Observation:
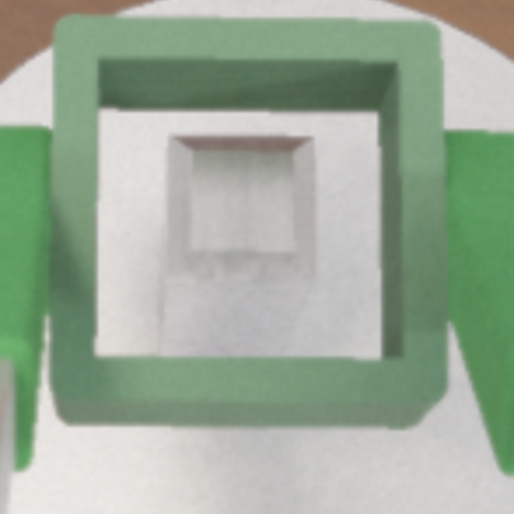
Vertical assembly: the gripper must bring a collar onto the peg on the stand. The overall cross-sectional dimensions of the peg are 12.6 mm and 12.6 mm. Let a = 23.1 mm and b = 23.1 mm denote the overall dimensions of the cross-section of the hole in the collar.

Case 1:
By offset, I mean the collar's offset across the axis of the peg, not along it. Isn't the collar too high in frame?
No
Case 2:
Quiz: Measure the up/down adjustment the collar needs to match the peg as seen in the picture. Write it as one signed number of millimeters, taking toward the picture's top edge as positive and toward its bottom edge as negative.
+4.8 mm
